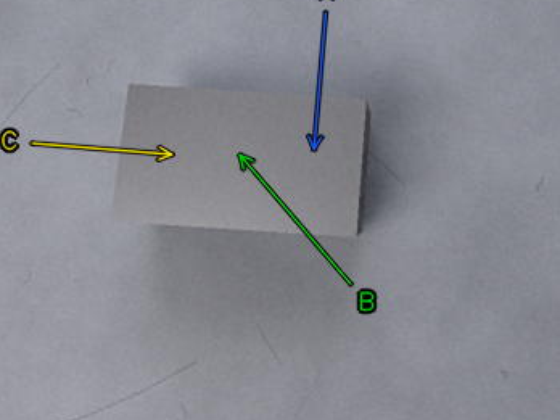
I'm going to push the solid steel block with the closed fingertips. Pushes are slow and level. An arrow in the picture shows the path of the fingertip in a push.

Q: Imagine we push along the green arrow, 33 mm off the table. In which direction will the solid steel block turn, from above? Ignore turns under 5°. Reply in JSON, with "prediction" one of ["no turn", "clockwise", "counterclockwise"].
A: {"prediction": "counterclockwise"}
